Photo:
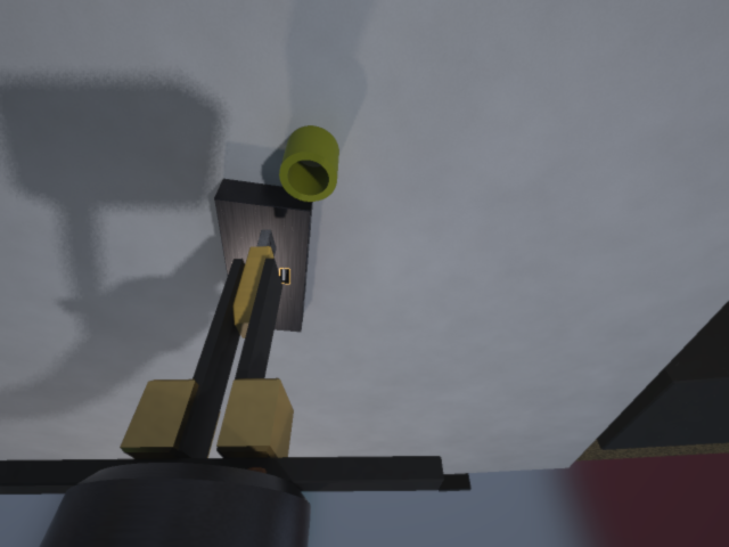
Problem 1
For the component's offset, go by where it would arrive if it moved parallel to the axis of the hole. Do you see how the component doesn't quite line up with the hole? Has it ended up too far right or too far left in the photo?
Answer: It's ended up too far left.
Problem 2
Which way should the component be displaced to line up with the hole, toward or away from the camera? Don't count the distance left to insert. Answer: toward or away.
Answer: away
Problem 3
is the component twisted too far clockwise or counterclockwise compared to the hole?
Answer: counterclockwise
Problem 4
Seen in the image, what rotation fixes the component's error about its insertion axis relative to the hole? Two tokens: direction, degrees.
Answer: clockwise 11
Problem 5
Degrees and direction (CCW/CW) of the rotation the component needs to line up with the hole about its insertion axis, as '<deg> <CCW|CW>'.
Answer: 11 CW
